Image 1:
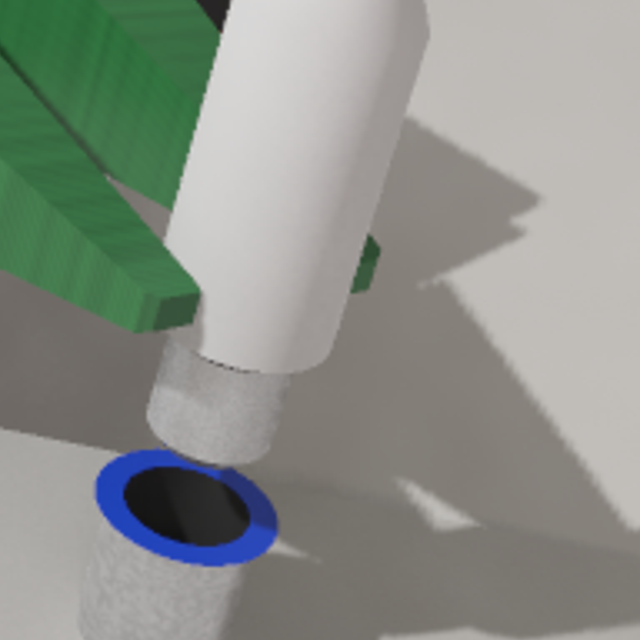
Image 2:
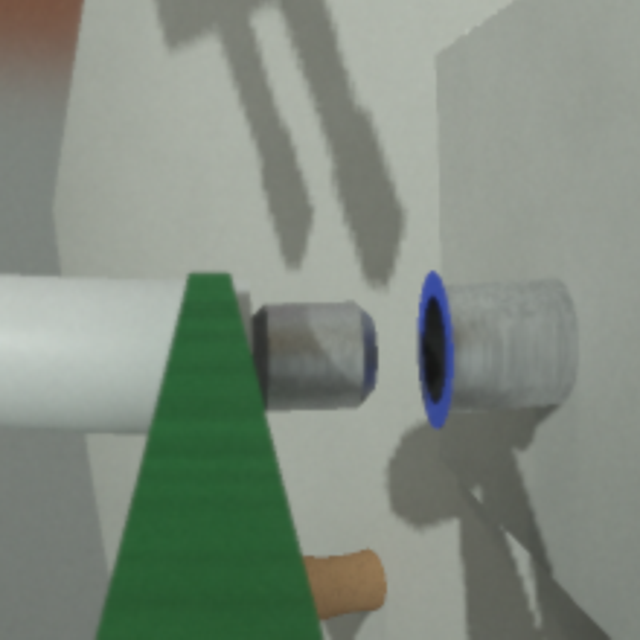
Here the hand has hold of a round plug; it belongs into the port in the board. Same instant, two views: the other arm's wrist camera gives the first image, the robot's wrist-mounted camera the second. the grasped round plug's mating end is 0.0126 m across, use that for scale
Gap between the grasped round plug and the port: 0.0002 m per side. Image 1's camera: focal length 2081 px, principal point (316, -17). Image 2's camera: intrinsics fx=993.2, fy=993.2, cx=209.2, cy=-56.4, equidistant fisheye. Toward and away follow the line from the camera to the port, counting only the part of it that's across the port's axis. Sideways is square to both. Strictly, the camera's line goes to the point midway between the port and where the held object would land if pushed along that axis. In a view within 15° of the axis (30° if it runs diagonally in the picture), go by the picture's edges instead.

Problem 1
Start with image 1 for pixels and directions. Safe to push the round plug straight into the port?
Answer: Yes. It's lined up and straight, so slide it straight in.
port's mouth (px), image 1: (187, 505)
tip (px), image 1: (204, 442)
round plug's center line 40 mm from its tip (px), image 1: (313, 77)
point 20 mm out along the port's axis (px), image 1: (238, 333)
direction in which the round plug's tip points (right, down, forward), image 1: [-0.27, 0.91, 0.32]
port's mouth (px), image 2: (434, 350)
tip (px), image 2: (371, 354)
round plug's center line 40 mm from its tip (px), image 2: (20, 352)
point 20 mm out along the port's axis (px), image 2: (261, 356)
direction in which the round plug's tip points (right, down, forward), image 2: [1.00, 0.00, 0.00]
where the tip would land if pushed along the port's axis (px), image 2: (434, 351)
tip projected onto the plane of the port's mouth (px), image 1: (186, 504)
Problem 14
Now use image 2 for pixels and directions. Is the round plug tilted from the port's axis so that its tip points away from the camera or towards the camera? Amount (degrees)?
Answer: 0.0°
